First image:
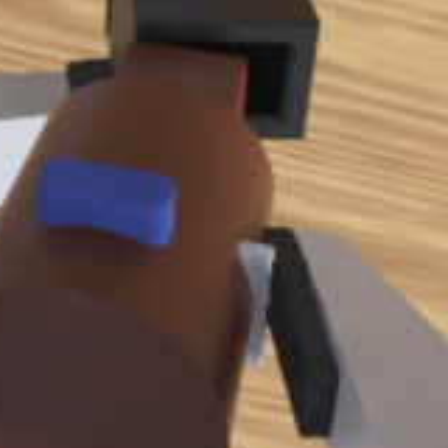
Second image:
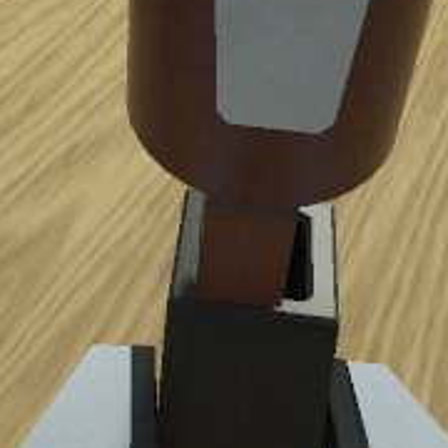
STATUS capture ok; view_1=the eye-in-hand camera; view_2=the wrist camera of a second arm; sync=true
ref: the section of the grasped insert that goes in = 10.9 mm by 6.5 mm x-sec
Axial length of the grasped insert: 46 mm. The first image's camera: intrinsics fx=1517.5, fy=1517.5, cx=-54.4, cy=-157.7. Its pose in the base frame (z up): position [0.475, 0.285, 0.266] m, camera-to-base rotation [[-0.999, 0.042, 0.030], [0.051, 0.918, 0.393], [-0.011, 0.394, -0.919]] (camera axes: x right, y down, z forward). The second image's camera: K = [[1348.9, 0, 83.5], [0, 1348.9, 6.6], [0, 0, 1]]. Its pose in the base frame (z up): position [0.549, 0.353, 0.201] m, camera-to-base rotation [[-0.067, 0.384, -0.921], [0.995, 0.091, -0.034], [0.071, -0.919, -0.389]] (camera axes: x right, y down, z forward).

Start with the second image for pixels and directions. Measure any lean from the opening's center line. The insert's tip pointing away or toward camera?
away
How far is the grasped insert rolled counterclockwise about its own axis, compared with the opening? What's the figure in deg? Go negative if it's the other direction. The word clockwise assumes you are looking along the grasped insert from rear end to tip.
+3
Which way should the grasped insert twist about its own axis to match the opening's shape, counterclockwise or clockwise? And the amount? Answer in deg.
3° clockwise
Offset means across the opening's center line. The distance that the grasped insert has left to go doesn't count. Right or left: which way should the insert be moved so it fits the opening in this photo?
right
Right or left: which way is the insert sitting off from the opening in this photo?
left
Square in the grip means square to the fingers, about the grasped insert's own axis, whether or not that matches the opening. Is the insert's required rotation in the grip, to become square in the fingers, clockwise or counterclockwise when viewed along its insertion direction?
Clockwise
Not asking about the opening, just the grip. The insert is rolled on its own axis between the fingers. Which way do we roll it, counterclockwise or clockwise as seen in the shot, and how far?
Clockwise, 3°
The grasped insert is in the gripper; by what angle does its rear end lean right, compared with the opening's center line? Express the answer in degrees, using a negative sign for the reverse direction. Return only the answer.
+1
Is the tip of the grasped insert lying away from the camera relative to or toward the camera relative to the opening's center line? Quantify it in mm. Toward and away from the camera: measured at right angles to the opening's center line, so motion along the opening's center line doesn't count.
3.7 mm toward
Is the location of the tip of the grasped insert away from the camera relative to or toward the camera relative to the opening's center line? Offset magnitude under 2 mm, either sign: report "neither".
Toward
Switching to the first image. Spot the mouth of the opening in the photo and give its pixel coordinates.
(221, 81)
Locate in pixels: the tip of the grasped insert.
(187, 78)
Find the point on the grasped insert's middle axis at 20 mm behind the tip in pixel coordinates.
(145, 198)
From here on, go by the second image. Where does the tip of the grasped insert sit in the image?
(239, 250)
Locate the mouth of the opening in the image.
(256, 248)
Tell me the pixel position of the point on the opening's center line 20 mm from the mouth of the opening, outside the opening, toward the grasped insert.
(283, 24)
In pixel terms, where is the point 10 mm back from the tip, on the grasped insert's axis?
(252, 163)
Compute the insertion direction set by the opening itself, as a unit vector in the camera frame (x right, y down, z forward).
[-0.05, 0.92, 0.38]
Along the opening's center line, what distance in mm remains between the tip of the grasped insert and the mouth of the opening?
1.9 mm
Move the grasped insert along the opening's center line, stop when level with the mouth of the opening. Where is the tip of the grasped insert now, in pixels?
(237, 271)
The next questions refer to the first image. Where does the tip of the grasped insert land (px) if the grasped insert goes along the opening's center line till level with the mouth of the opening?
(184, 67)
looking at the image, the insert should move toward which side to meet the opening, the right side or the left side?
the right side
